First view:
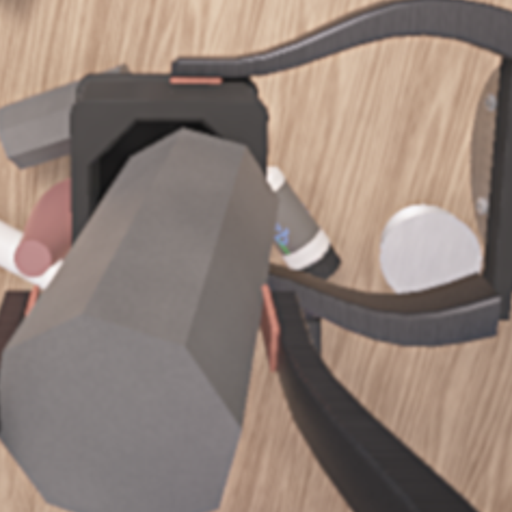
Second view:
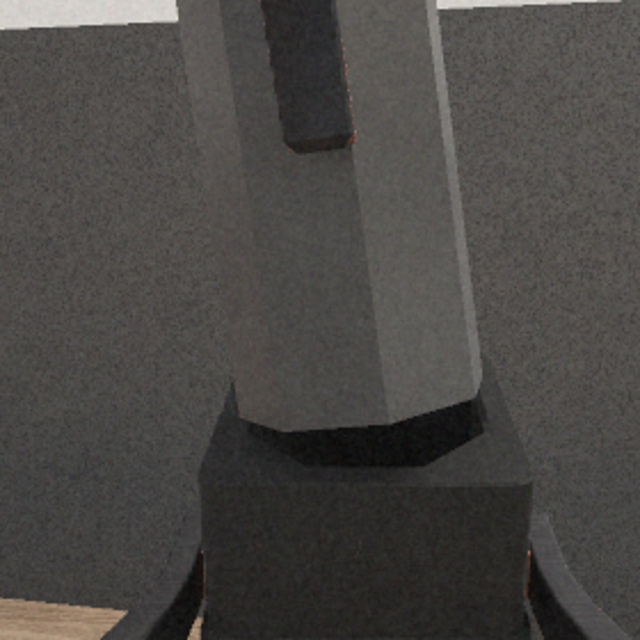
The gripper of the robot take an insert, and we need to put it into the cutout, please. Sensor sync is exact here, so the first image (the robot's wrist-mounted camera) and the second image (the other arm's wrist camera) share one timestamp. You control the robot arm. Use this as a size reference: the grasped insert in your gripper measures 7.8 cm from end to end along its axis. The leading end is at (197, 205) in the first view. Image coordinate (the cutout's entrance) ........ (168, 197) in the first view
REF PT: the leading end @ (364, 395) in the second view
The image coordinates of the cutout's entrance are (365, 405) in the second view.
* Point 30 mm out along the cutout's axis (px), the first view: (171, 241)
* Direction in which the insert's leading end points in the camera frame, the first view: [0.22, -0.29, 0.93]
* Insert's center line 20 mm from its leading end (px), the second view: (347, 277)
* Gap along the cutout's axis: 5.4 mm
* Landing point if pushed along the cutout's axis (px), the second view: (364, 424)
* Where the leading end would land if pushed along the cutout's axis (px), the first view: (196, 198)

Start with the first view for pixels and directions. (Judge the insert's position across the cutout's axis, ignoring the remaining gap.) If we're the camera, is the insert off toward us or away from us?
away from us

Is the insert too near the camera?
No

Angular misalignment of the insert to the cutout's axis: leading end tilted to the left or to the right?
Right

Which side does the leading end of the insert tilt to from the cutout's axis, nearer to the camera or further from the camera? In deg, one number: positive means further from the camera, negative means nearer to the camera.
-6.1

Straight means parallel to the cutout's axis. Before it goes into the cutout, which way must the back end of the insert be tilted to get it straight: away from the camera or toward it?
The back end must be tilted 6.1° toward the camera.
